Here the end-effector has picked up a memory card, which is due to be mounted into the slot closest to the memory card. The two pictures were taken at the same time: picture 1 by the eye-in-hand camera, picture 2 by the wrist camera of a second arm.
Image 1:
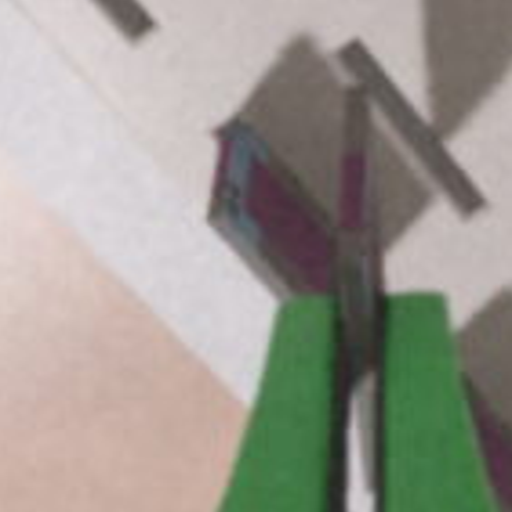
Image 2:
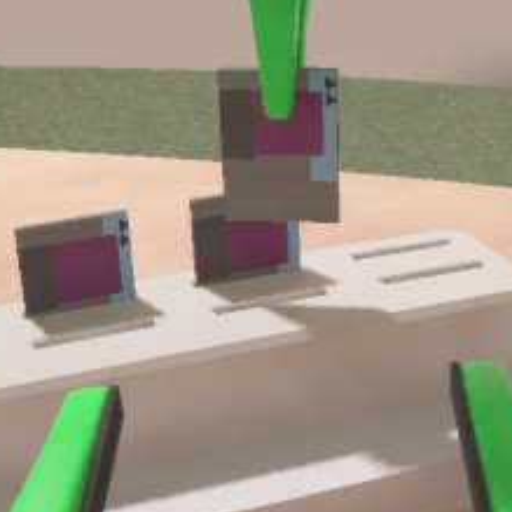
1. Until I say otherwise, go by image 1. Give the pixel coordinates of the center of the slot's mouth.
(414, 132)
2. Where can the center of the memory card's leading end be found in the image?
(367, 193)
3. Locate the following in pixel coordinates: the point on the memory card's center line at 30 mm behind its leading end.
(364, 368)
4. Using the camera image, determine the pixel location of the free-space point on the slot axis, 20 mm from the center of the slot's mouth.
(420, 225)
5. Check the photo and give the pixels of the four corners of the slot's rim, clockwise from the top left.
(333, 53), (358, 38), (490, 206), (467, 220)
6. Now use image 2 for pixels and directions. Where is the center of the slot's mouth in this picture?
(272, 300)
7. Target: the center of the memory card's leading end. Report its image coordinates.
(282, 220)
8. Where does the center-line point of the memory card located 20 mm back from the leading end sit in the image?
(278, 126)
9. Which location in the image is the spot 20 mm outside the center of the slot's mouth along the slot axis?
(267, 209)
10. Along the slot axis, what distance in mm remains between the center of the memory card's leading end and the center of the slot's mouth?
16.0 mm
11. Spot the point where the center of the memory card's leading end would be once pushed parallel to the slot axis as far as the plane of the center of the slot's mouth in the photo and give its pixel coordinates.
(285, 291)
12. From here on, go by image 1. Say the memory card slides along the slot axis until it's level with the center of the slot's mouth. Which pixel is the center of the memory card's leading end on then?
(367, 120)
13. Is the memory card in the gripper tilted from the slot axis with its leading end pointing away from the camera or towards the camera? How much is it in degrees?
0°
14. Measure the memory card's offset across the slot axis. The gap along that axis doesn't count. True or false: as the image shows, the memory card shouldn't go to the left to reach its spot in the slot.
True
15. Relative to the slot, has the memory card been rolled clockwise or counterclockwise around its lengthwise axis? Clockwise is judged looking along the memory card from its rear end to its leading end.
clockwise
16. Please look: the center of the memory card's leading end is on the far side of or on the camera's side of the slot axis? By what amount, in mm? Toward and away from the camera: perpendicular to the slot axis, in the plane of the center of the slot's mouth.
camera's side, 1.6 mm
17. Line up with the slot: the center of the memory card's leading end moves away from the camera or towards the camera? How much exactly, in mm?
away, 1.6 mm
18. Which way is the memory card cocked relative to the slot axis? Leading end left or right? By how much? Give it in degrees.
right, 1°
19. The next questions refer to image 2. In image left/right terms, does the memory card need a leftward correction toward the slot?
Yes
